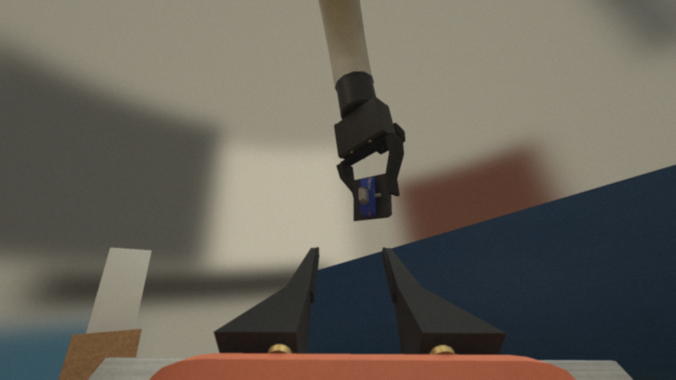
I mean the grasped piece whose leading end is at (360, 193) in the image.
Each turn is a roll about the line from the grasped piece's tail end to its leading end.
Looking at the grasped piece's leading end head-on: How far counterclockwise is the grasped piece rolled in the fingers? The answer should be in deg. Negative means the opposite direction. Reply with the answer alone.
-11

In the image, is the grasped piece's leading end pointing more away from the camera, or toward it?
toward
